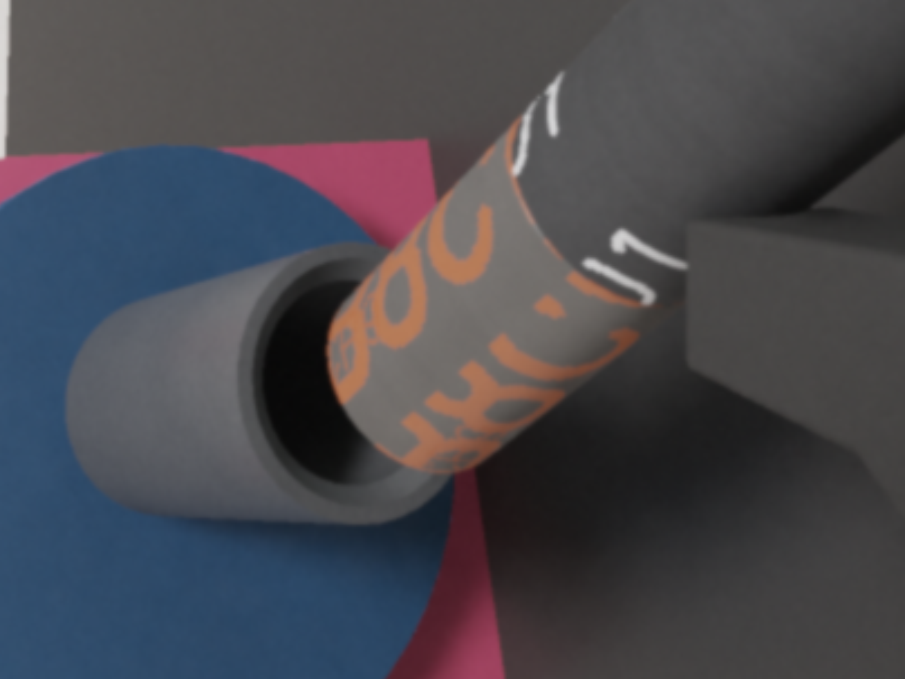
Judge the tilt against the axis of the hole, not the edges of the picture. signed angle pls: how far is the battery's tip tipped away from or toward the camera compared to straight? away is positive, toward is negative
-2.3°

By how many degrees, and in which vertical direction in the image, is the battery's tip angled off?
20.7° down

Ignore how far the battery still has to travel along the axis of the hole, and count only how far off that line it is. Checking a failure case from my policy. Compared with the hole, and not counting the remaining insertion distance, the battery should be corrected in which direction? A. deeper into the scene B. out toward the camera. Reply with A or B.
B
